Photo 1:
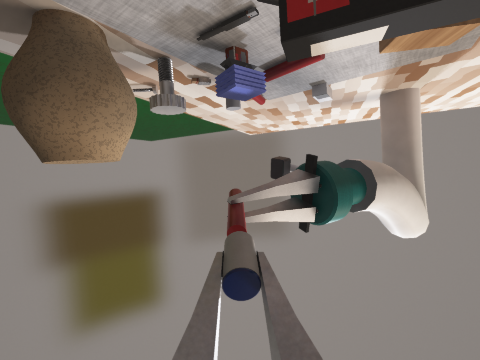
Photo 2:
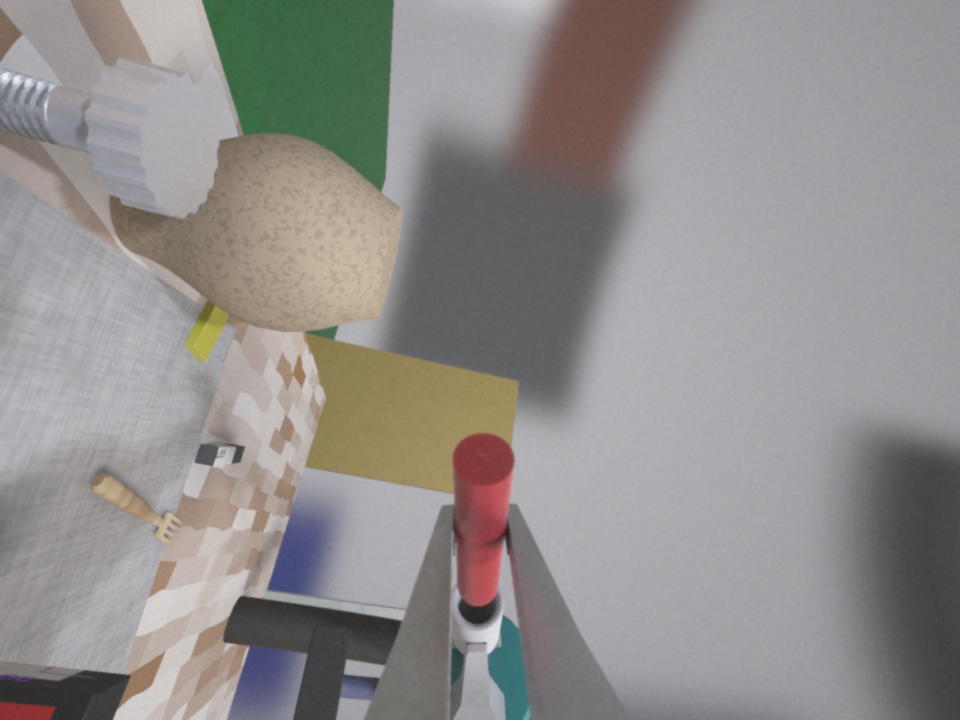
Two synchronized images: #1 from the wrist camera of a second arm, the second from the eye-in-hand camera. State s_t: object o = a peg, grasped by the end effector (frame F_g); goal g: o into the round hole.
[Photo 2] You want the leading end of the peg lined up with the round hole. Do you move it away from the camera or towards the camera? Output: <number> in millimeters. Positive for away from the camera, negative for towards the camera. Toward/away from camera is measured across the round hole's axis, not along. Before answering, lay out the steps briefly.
Photo 2: leading end at (477, 583), round hole at (477, 600)
Photo 1: leading end at (237, 234), round hole at (239, 244)
Let g be the gap along the axis, d the offset away from photo 2's camera, and s the offset to the right in photo 2
s ≈ -0.1 mm
In photo 2 it looks 6.6 mm out along the axis: 0.31 g + 0.95 d = 6.6
In photo 1 it looks 8.8 mm out along the axis: 0.56 g - 0.02 d - 0.83 s = 8.8
Solving: g = 15.6 mm, d = 1.8 mm
=> -1.8

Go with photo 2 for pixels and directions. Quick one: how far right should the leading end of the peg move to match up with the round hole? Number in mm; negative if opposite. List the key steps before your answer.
Leading end at (477, 583), round hole at (477, 600)
Gap along the axis ≈ 15.6 mm
Pushed straight in, it lands at (476, 596)
Its miss has a component of 0.3 px left
Scale that way ≈ 2.2 px/mm
Offset = 0.3 / 2.2 = 0.1 mm
=> 0.1

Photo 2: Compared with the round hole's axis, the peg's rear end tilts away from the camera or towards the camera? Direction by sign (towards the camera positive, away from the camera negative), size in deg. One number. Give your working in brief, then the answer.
If it were straight, the peg would be seen about 20° from end-on
It's seen about 20° from end-on
Its rear end leans 20 - 20 = 0°
=> 0
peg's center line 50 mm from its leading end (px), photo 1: (236, 209)
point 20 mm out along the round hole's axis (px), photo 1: (238, 231)
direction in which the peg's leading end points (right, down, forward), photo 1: [0.02, 0.29, -0.96]
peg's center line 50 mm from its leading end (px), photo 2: (480, 529)
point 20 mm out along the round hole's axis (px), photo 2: (477, 583)
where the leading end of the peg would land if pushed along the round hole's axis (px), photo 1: (237, 244)

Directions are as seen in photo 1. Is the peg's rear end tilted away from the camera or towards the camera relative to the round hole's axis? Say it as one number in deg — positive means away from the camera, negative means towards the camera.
0
